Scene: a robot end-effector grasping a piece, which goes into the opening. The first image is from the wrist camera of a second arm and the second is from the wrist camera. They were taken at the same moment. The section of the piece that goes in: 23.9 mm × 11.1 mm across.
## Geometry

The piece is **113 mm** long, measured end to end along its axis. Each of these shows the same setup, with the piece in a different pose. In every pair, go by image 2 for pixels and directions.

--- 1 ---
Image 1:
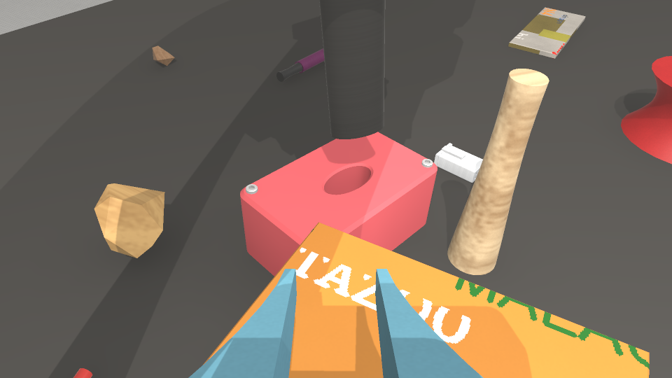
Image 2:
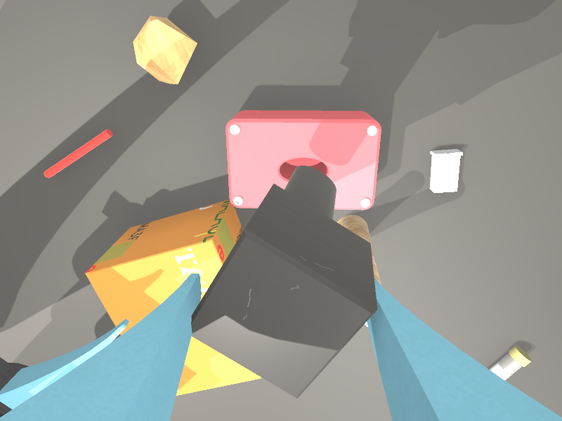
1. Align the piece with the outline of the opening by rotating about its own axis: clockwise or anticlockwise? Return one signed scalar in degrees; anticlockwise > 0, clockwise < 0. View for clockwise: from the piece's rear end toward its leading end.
30
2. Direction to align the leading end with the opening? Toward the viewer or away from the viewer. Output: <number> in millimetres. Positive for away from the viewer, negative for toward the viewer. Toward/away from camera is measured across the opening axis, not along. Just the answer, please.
0.8
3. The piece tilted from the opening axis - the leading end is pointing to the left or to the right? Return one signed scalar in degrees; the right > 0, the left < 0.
7
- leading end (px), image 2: (315, 180)
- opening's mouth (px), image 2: (303, 170)
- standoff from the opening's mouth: 22.9 mm

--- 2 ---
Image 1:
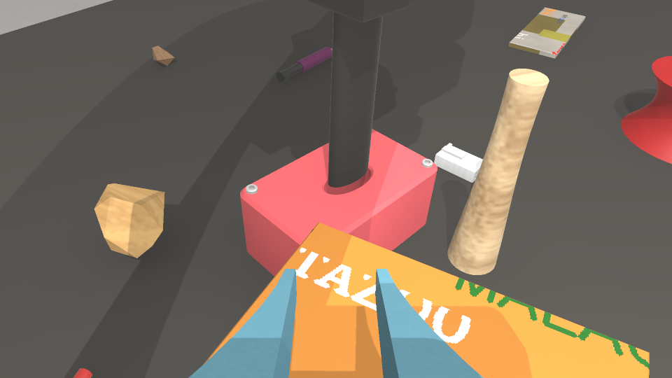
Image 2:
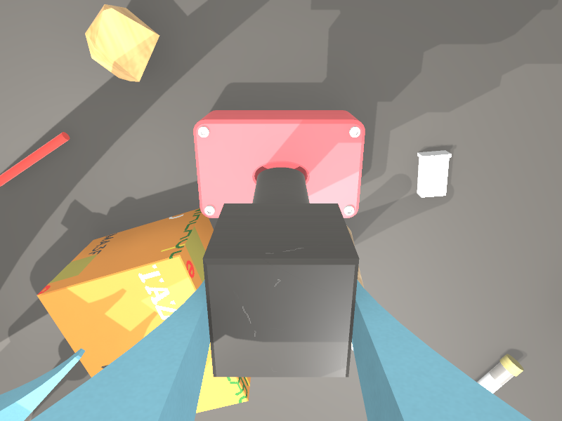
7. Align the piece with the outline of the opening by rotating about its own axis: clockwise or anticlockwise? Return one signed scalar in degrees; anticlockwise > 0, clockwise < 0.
0
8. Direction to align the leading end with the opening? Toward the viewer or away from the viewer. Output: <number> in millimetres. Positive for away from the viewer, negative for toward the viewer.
0.0
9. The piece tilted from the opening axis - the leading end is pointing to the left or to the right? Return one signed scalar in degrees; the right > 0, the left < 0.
0
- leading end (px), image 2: (280, 177)
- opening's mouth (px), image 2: (280, 176)
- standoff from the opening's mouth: 2.0 mm

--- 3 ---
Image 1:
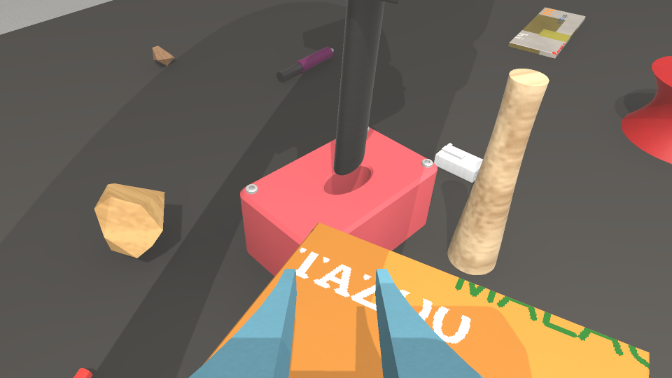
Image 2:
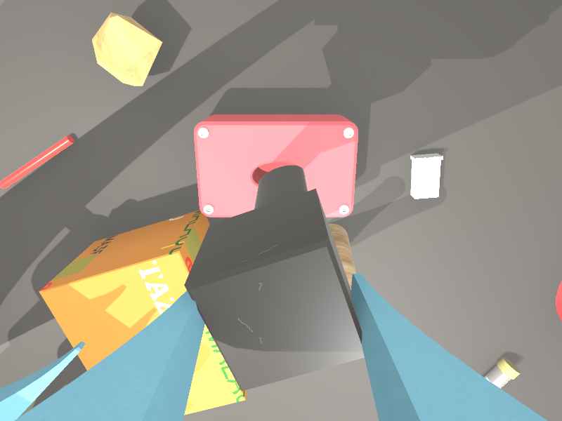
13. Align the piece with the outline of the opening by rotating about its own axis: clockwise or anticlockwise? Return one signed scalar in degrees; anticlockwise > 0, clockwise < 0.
-20
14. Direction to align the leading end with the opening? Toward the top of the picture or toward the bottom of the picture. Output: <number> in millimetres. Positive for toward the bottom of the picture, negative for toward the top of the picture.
1.5
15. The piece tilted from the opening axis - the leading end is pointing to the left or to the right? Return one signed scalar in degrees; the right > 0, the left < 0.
0
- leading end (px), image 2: (281, 177)
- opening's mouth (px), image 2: (277, 176)
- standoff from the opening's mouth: 8.7 mm

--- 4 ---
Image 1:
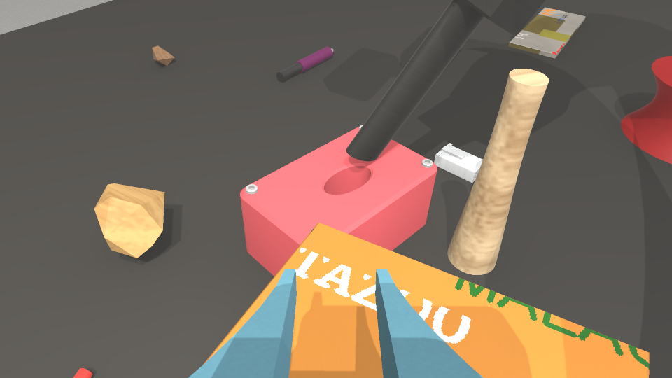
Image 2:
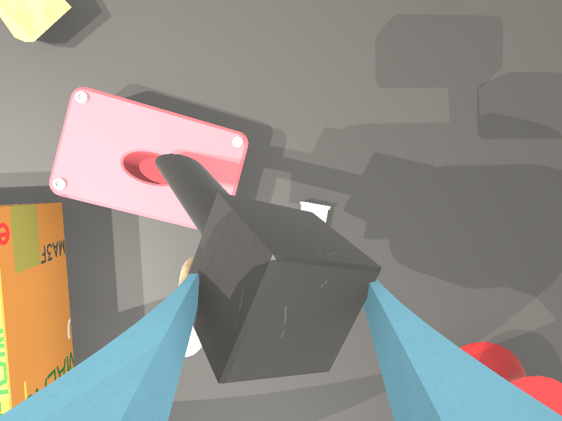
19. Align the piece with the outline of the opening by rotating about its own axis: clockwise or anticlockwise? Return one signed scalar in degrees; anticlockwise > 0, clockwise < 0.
1
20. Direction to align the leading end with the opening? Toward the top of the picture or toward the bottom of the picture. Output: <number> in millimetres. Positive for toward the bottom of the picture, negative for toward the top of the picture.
0.3
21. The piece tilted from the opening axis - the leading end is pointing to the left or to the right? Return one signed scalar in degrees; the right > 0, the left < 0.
-20
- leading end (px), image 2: (180, 166)
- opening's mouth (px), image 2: (152, 167)
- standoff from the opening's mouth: 5.6 mm
